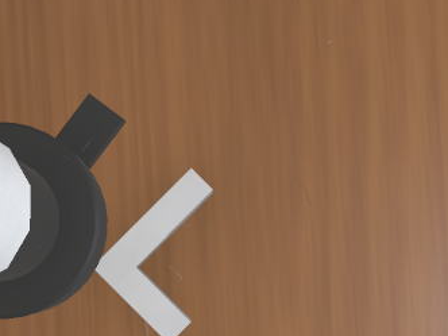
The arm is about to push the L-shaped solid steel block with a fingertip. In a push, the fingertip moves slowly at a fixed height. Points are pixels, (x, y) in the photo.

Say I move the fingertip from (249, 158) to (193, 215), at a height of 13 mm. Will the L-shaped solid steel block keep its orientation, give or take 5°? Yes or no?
Yes
